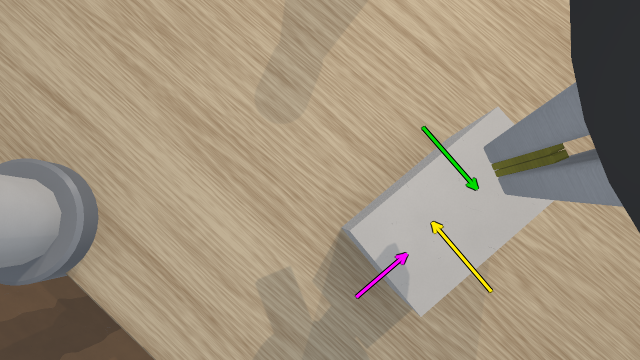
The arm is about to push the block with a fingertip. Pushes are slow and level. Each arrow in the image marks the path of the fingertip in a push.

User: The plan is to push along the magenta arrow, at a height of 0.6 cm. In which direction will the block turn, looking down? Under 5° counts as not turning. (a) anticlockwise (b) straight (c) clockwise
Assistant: a
